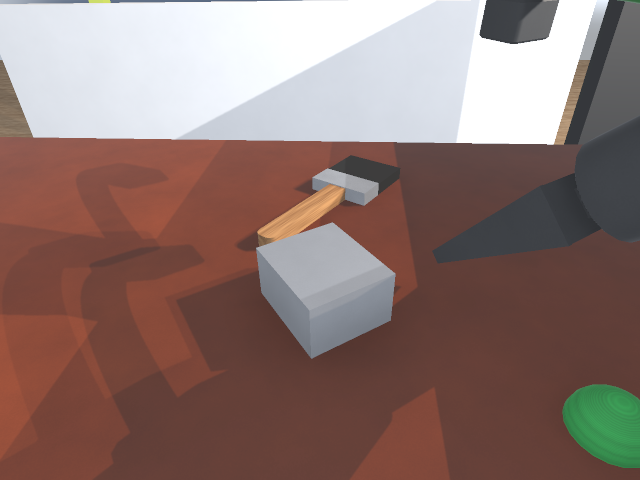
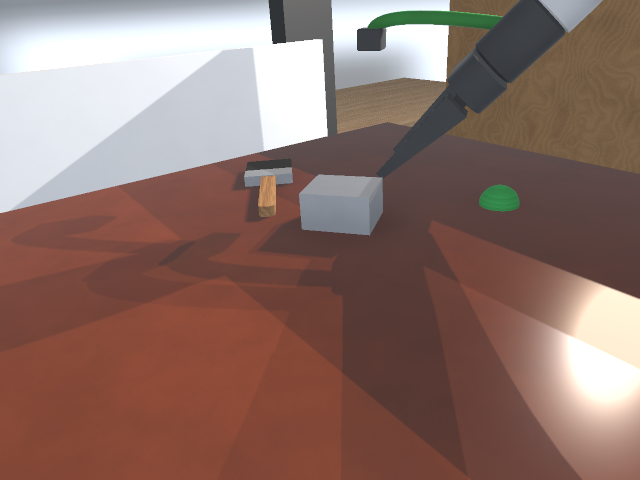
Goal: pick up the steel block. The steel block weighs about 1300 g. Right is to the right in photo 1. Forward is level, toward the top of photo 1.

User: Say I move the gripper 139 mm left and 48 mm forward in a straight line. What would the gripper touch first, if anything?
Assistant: The steel block
